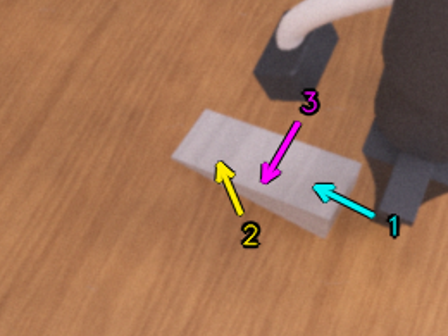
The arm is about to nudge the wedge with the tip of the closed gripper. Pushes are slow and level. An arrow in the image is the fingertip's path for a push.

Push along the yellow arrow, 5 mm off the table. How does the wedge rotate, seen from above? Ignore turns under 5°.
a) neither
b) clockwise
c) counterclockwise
b
